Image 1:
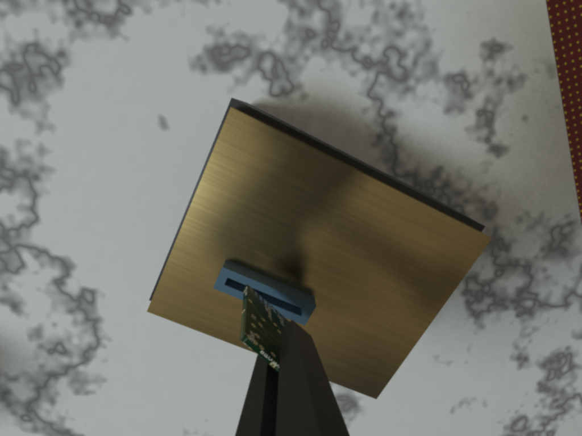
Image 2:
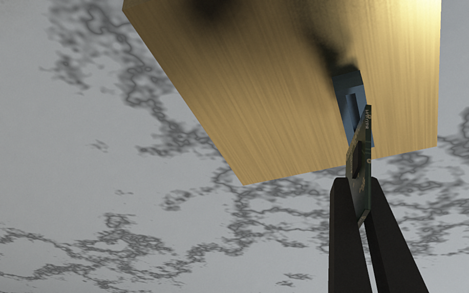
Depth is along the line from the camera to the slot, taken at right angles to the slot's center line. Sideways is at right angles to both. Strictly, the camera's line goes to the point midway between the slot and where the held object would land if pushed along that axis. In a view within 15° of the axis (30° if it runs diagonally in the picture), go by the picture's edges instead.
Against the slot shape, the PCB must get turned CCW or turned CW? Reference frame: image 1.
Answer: CCW
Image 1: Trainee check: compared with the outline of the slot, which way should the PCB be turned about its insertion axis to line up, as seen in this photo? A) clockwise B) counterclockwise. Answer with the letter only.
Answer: B
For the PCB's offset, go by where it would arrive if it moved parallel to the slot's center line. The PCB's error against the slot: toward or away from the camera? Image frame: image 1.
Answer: Away
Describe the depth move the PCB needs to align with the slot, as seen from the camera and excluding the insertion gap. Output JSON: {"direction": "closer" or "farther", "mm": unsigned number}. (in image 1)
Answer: {"direction": "closer", "mm": 1.4}
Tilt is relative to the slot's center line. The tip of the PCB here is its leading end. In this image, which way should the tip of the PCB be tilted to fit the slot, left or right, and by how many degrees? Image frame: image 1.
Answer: Right, 5 degrees
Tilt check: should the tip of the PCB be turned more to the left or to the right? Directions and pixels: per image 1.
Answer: right
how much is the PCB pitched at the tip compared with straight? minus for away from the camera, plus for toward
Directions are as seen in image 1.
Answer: -10°
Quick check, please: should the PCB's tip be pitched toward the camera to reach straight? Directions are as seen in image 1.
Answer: Yes
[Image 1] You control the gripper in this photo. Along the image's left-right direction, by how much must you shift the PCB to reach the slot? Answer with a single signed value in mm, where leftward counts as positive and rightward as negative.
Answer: +4.3 mm
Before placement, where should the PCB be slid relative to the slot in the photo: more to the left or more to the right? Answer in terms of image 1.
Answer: It should be slid more to the left.
